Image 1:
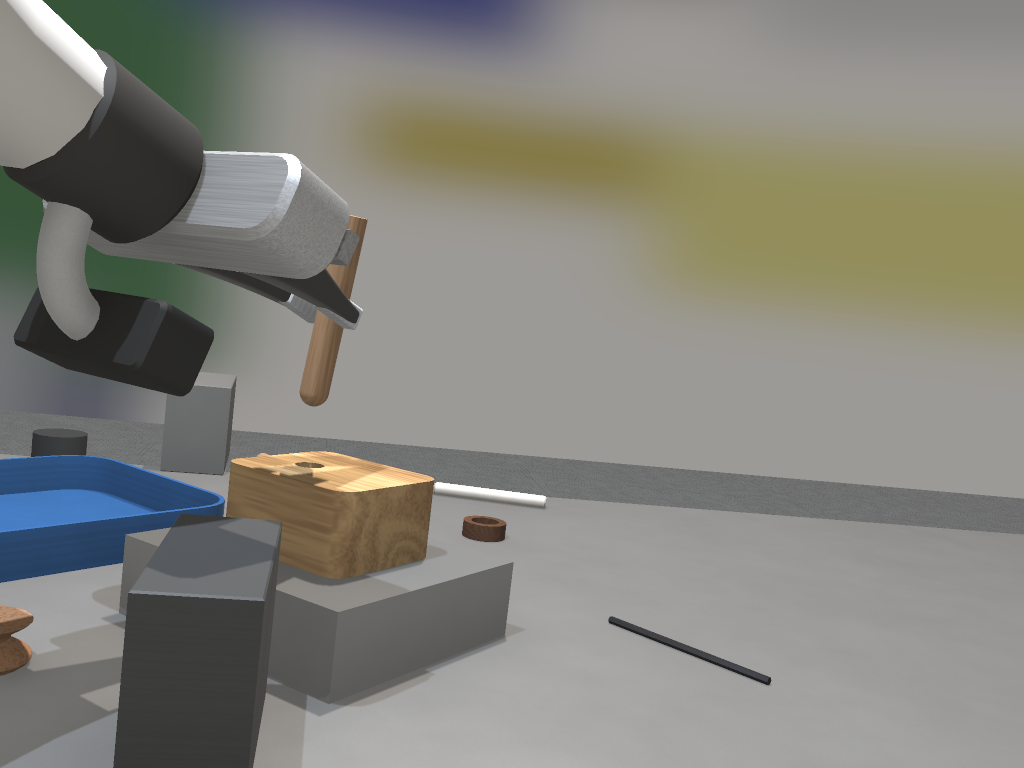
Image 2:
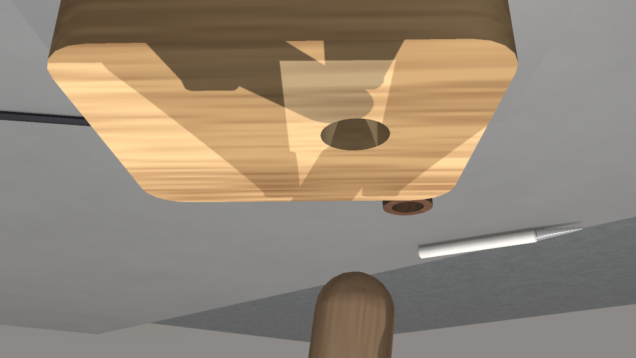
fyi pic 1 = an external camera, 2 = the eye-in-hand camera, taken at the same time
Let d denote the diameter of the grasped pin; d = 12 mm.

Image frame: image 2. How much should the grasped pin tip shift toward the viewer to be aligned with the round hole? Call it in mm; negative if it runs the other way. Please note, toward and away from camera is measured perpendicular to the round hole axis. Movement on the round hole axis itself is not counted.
-3.0
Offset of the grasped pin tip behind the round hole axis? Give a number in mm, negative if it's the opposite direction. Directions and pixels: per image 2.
-3.0
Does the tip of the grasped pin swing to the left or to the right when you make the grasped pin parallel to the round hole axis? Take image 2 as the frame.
left
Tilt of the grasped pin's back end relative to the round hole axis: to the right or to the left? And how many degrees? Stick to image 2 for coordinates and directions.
left, 8 degrees
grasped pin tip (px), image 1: [311, 405]
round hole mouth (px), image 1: [309, 465]
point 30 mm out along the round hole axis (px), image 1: [316, 394]
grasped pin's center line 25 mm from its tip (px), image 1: [324, 347]
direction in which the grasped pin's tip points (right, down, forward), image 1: [-0.24, 0.96, 0.14]
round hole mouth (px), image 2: [355, 135]
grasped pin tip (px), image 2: [358, 273]
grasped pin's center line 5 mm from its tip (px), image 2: [355, 306]
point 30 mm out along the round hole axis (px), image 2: [360, 307]
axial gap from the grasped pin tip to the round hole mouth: 25.4 mm
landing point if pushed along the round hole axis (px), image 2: [354, 127]
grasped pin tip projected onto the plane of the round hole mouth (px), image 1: [305, 465]
